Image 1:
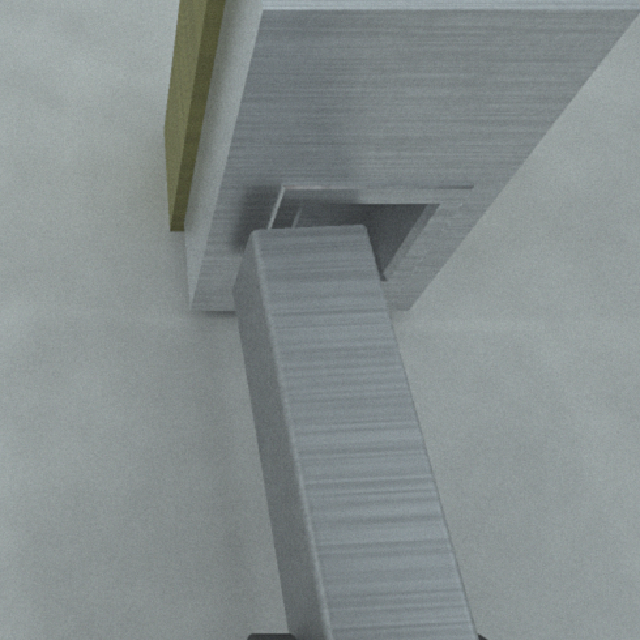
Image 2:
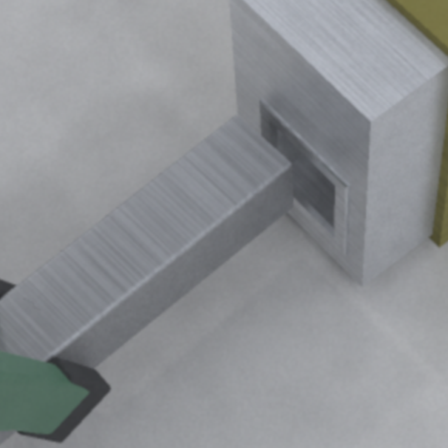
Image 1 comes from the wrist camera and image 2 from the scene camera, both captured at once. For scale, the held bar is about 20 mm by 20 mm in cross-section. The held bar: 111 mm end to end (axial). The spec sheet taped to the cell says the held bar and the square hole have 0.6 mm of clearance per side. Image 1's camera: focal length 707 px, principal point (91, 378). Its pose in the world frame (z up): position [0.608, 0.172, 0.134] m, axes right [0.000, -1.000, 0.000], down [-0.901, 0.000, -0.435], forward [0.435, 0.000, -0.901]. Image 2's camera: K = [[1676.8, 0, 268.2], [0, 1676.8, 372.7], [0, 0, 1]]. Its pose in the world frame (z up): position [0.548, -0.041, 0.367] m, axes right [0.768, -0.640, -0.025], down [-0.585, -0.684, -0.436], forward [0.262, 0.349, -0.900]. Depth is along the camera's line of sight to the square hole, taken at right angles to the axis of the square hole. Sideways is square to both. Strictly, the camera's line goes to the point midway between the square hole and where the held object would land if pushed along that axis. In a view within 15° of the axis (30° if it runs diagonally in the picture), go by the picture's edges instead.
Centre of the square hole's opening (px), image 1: (348, 245)
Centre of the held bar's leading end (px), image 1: (295, 261)
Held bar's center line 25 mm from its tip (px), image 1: (321, 385)
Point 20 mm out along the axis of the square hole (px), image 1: (366, 341)
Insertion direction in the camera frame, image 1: [0.00, -0.90, 0.43]
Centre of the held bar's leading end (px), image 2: (264, 161)
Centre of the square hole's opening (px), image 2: (302, 180)
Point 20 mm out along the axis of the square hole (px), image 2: (237, 227)
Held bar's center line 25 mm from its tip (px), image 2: (186, 223)
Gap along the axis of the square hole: 3 mm
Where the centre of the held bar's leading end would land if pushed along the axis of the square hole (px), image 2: (275, 154)
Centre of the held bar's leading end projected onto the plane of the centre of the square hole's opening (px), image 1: (293, 246)
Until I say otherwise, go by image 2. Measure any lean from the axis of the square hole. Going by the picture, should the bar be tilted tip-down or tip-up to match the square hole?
tip-down
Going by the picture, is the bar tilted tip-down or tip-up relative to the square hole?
tip-up
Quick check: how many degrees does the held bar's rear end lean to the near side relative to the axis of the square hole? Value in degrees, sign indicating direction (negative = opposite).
1
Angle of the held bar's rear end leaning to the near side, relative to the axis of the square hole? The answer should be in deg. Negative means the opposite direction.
1
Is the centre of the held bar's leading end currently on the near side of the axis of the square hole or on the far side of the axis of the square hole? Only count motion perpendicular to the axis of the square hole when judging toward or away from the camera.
Far side
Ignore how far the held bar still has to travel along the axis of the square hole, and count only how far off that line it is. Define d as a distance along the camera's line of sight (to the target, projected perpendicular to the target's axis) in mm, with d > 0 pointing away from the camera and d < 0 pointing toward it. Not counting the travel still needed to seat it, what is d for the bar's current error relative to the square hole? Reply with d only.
5
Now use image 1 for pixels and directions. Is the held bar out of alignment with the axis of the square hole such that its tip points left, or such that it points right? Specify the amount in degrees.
3° left
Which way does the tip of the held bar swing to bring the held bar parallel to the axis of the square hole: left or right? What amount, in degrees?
3° right
